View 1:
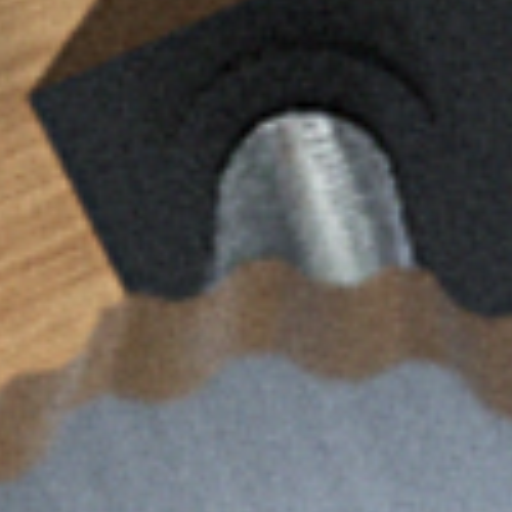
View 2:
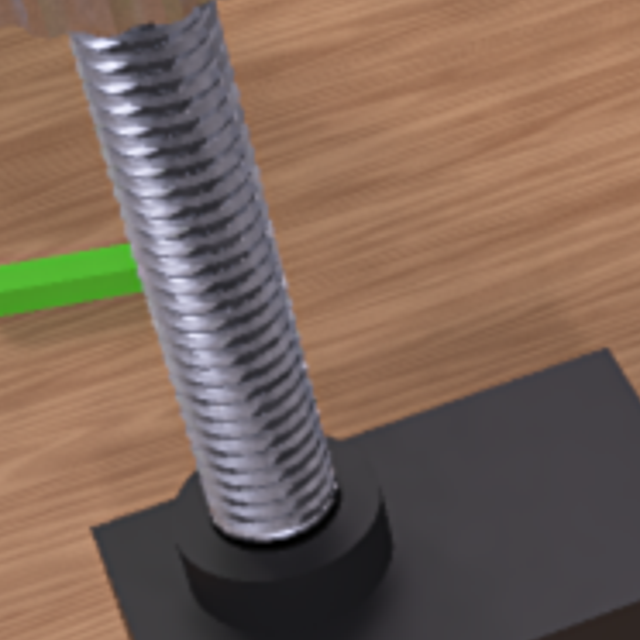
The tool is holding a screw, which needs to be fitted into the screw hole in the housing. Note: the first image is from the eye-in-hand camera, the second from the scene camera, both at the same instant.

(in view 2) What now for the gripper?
It's lined up and straight, so slide it straight in.
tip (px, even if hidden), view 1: (308, 195)
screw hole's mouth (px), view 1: (308, 191)
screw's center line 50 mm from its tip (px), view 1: (309, 343)
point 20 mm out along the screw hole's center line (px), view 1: (308, 241)
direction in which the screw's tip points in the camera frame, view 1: [0.00, -0.23, 0.97]
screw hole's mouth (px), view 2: (275, 504)
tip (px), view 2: (273, 498)
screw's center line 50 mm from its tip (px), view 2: (205, 249)
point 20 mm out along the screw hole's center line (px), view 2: (249, 410)
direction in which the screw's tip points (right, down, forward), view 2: [0.06, 0.68, 0.73]
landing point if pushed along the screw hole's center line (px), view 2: (275, 504)
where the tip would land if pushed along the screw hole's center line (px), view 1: (308, 192)
